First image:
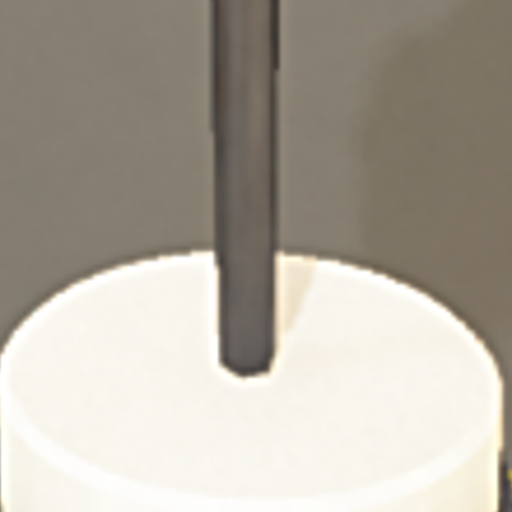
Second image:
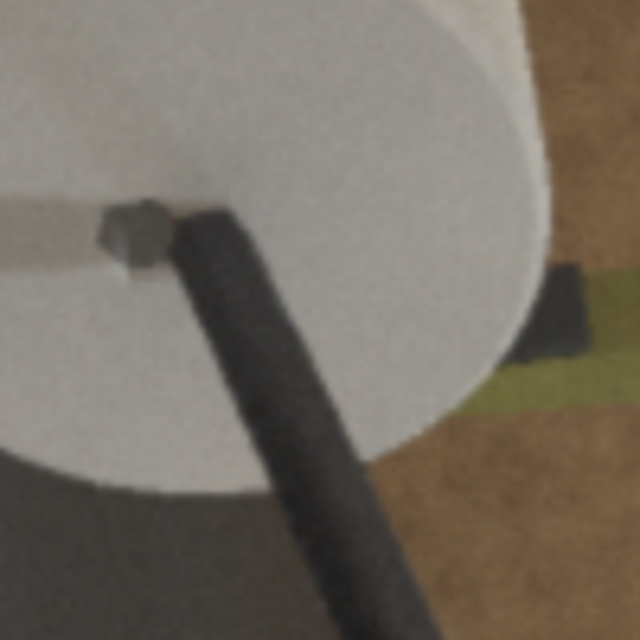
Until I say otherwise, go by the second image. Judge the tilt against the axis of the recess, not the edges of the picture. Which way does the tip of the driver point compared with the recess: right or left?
Left
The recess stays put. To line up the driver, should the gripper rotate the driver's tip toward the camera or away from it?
Rotate the tip 3° toward the camera.
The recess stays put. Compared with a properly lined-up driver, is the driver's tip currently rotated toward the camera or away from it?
The tip is rotated 3° away from the camera.
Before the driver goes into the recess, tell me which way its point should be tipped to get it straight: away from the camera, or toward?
Toward
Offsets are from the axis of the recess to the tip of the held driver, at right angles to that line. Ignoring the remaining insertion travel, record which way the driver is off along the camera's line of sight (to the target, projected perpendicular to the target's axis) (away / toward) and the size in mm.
Toward, 1 mm
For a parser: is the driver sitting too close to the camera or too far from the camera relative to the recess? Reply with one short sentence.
It is too close to the camera.
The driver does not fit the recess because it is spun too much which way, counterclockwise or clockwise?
clockwise
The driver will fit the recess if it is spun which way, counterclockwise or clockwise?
counterclockwise
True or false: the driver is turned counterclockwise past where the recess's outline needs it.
False
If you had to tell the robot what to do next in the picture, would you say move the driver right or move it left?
I'd say move it left.
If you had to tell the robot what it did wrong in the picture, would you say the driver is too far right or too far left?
I'd say it's too far right.
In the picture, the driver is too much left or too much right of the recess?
Too much right
